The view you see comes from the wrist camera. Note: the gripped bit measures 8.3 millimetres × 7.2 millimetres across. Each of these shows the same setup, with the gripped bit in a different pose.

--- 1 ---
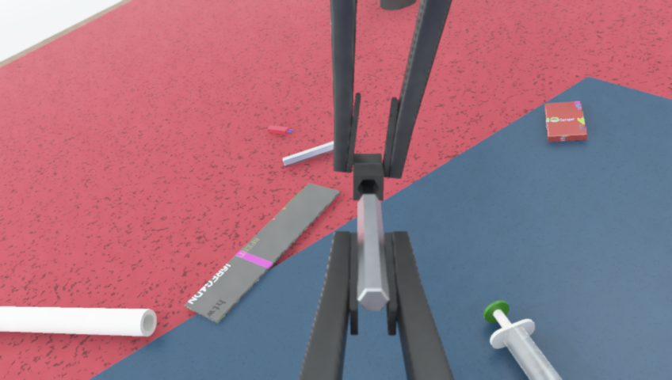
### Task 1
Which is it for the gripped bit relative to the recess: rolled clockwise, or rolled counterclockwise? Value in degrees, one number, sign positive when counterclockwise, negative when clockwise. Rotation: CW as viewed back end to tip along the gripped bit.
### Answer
0
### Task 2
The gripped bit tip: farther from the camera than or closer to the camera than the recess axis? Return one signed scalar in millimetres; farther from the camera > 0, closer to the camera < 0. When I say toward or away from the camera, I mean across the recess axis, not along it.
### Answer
0
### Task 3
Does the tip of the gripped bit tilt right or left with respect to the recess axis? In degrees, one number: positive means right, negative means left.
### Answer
0
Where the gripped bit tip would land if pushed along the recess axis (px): [368, 188]
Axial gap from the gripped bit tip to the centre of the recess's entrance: 12 mm

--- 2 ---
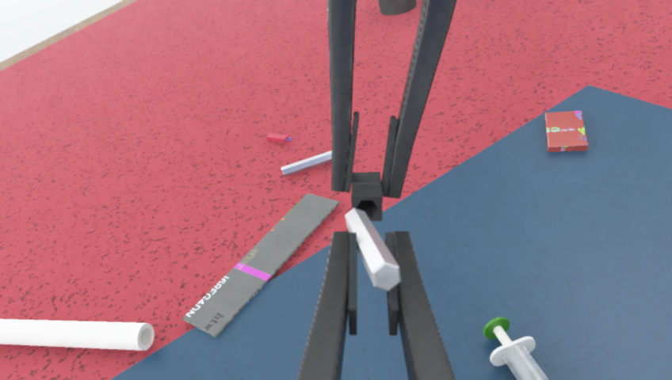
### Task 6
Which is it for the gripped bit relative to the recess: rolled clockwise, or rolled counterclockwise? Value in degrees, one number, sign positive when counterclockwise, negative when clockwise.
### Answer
-23
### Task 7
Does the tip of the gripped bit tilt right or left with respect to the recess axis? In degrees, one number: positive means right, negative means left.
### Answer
-9
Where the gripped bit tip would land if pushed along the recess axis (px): [355, 209]
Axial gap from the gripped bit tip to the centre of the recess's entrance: 7 mm

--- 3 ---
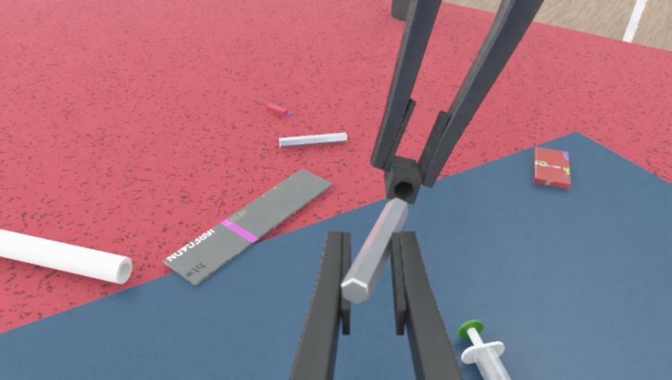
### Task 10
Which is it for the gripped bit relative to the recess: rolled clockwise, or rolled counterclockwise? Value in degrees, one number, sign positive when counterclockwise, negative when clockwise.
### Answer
-7
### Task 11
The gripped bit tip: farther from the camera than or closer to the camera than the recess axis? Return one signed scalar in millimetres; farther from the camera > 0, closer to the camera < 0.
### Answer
-4
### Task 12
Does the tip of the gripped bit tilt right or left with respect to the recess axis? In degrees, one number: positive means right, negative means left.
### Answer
+15
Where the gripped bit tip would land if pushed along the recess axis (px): [394, 182]
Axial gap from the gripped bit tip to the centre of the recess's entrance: 21 mm

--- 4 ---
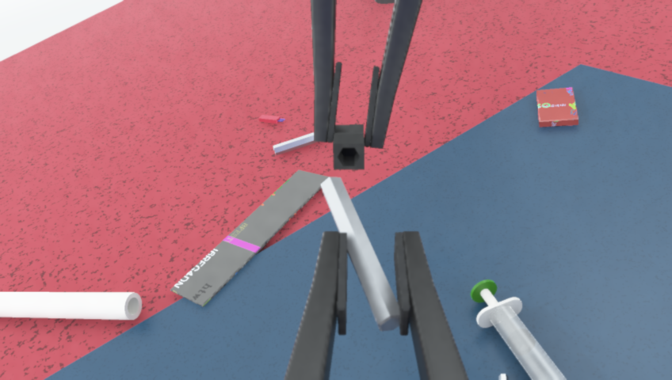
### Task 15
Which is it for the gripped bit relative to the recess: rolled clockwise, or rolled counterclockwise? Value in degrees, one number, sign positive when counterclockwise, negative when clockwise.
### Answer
-19
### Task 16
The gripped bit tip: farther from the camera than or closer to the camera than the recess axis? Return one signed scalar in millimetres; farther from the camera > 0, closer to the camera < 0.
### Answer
+4
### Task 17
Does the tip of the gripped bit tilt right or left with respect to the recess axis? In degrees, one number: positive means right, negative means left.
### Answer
-21
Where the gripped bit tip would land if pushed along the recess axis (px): [333, 164]
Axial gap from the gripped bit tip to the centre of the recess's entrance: 17 mm

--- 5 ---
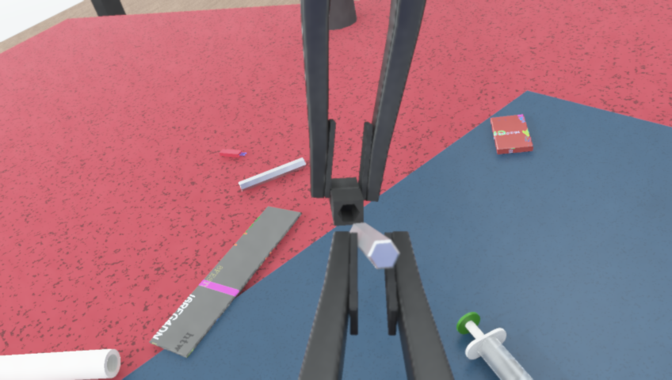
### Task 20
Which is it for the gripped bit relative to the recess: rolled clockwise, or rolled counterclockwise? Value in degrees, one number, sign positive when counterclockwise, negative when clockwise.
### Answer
+1
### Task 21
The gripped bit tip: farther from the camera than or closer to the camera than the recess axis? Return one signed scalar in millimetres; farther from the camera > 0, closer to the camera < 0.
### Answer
+3
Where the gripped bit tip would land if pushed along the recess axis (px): [355, 217]
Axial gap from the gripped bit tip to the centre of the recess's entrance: 12 mm

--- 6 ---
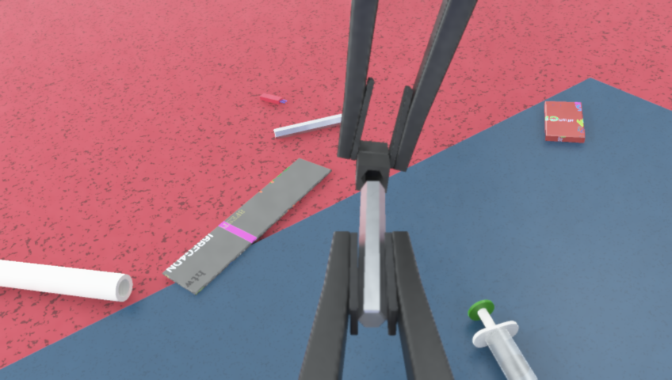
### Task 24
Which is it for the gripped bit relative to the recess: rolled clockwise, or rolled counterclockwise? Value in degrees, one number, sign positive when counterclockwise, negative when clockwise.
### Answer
+6
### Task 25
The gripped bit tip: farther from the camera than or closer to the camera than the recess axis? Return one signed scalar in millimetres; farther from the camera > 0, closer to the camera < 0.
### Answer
0
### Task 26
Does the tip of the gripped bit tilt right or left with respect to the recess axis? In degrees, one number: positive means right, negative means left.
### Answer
+2
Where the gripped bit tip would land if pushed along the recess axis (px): [372, 179]
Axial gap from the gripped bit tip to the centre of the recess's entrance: 7 mm

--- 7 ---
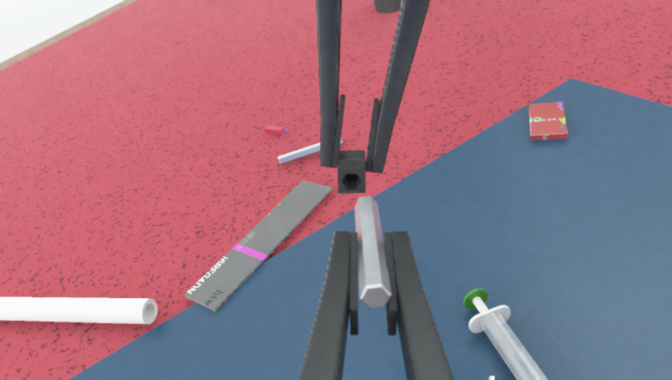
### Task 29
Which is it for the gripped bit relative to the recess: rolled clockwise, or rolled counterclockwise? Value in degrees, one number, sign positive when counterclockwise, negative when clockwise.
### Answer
+7
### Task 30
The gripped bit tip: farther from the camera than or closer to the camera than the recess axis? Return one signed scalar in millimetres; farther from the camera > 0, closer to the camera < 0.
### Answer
-4
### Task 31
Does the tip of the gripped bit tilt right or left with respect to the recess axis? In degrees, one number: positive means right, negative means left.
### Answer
-2
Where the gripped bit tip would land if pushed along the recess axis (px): [364, 172]
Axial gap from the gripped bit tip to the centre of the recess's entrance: 29 mm

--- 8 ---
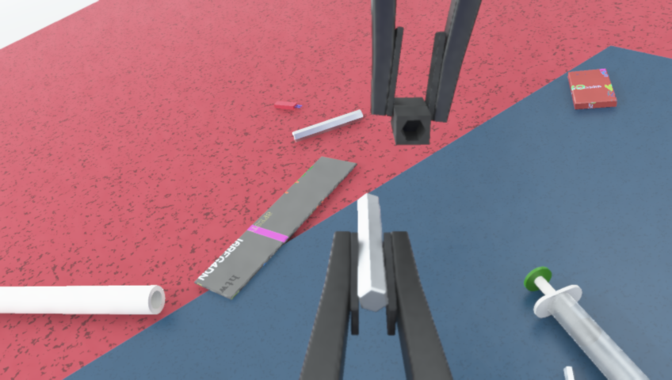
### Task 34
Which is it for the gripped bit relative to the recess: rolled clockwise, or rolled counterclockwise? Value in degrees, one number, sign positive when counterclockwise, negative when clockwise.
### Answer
-19
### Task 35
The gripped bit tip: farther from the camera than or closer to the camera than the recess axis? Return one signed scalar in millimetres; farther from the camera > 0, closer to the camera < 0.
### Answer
+23
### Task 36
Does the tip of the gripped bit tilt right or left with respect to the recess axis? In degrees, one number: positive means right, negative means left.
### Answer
+1
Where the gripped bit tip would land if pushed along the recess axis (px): [368, 200]
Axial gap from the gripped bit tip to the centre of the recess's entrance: 2 mm
